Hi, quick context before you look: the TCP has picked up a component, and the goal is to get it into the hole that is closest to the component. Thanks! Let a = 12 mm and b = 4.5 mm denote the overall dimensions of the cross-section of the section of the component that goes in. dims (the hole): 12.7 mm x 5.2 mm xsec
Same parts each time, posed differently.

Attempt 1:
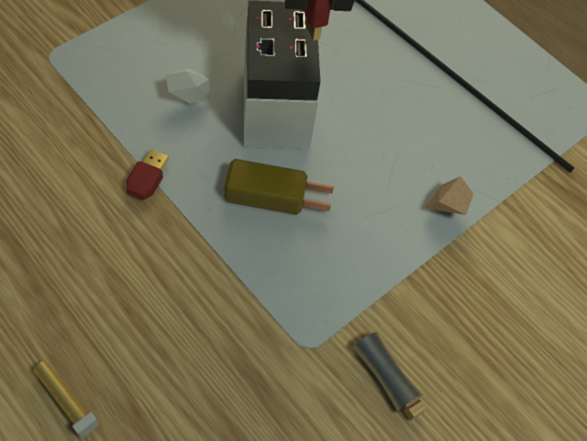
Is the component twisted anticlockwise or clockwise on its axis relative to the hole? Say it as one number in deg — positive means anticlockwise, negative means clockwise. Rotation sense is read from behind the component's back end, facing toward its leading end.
19
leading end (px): (312, 32)
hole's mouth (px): (300, 48)
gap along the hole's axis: 13 mm

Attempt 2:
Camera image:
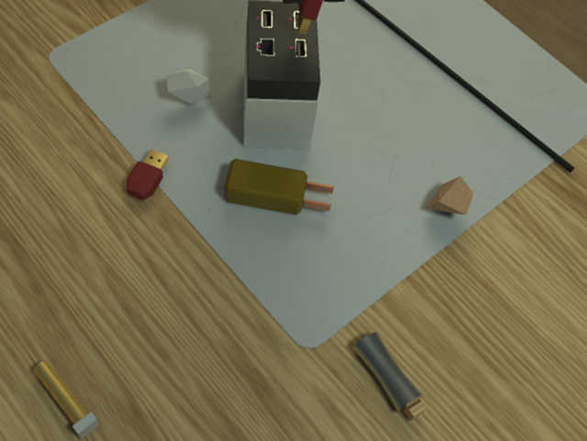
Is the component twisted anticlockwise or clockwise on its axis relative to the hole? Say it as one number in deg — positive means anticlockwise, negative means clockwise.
0
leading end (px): (301, 27)
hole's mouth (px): (300, 48)
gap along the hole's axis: 12 mm

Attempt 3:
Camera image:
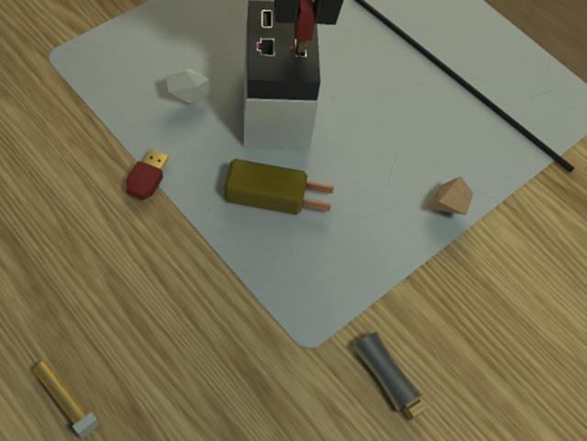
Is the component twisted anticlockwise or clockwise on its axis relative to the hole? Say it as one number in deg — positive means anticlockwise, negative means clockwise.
0
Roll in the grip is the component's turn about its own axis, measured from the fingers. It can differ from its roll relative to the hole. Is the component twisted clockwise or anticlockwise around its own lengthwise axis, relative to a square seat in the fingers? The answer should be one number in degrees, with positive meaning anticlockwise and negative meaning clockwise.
0
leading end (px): (301, 44)
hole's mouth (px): (300, 48)
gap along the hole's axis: 3 mm

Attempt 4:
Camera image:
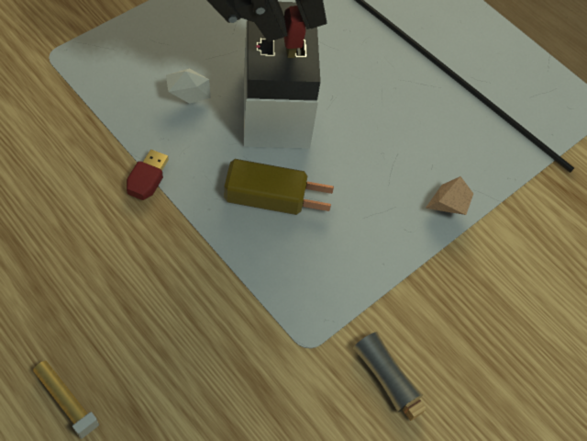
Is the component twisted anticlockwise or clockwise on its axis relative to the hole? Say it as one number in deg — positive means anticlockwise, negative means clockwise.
7
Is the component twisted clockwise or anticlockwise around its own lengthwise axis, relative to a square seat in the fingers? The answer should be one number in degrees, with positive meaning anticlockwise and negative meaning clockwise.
-2
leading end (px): (289, 49)
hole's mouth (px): (300, 48)
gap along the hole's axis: 1 mm

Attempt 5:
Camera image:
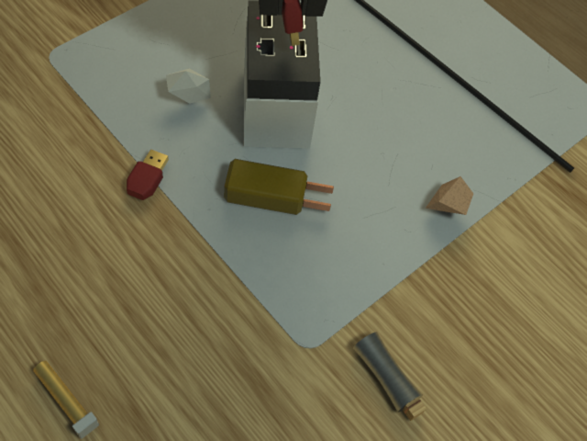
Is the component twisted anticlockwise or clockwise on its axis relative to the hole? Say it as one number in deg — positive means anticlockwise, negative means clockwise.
7
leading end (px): (294, 38)
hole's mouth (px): (300, 48)
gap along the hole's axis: 12 mm

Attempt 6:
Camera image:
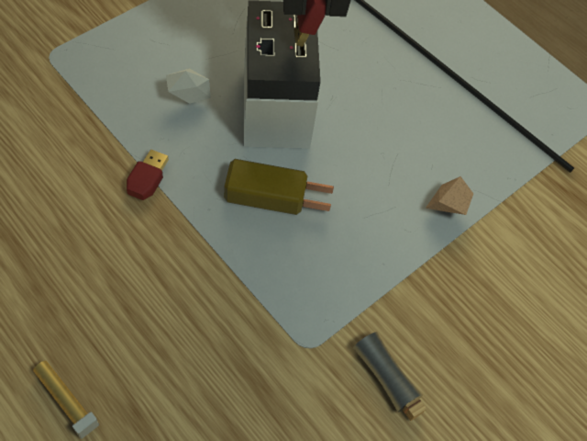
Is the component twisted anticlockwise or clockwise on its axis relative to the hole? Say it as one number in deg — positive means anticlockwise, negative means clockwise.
4
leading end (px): (298, 38)
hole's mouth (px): (300, 48)
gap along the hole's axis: 9 mm

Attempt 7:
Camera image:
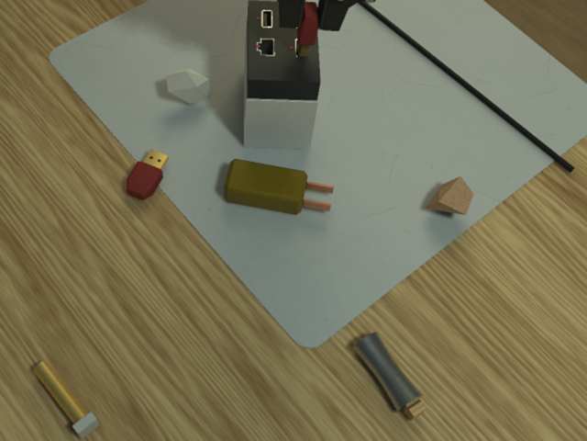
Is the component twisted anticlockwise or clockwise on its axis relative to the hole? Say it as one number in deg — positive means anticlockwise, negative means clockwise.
0
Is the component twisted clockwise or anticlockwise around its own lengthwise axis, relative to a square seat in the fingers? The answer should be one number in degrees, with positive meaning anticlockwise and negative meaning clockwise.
0
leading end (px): (302, 48)
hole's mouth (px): (300, 48)
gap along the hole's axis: 1 mm
